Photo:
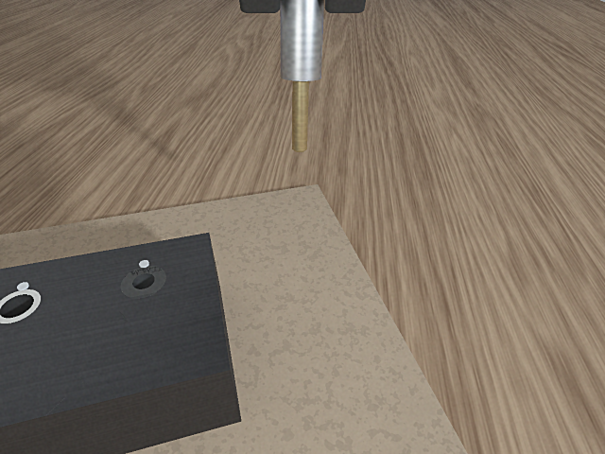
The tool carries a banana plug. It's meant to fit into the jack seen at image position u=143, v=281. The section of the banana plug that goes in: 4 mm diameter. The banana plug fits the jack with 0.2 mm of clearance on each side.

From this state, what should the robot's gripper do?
Swing the banana plug's tail end 4° left and 10° towards the camera, pivoting on its leading end. Move the banana plug 39 mm left and 28 mm towards the camera. Then slide it straight in.
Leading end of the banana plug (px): (299, 150)
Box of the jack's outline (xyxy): [132, 273, 154, 289]
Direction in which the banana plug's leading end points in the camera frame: [-0.02, 0.87, 0.49]
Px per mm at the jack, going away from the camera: 3.5
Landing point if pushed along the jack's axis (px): (299, 183)
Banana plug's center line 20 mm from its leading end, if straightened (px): (299, 72)
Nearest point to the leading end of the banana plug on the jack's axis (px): (129, 244)
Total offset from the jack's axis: 48 mm
